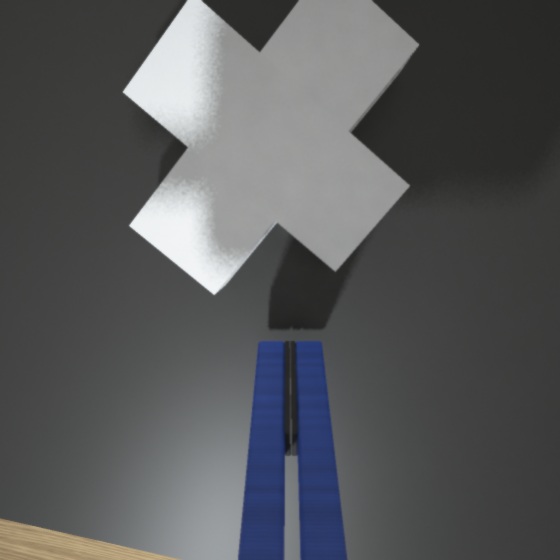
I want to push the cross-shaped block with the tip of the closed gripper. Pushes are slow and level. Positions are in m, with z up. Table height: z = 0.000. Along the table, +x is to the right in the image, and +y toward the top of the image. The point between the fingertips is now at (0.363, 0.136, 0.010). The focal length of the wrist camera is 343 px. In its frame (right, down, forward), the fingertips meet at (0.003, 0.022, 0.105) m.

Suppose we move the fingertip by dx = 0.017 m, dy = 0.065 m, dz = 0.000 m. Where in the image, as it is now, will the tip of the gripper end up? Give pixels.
(353, 129)

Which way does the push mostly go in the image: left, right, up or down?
up

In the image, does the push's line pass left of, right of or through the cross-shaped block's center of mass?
Right of it

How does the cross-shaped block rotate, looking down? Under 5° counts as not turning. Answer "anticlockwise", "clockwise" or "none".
anticlockwise
